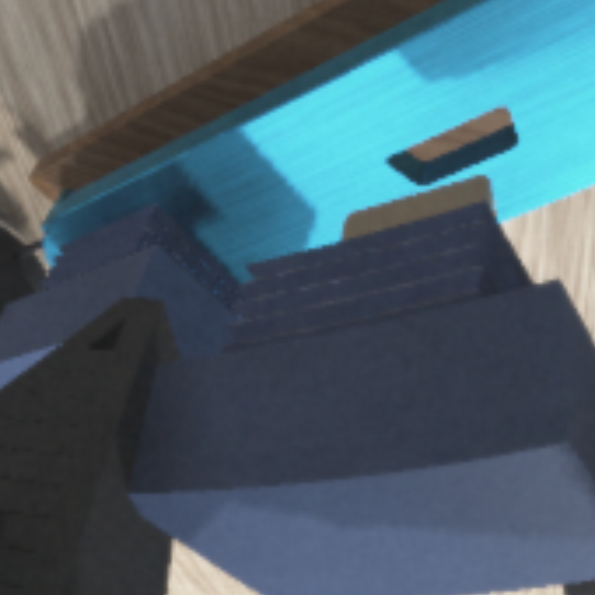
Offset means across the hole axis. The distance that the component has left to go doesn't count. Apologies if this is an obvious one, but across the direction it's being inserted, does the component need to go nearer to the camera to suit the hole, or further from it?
further
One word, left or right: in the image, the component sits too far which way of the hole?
left
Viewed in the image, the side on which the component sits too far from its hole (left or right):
Left
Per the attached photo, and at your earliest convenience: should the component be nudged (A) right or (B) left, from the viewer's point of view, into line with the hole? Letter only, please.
A
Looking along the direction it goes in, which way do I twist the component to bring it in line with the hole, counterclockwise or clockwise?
Twist it 8° counterclockwise.
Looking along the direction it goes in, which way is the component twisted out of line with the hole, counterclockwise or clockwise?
It's twisted 8° clockwise out of line.
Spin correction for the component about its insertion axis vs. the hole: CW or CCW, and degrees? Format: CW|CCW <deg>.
CCW 8
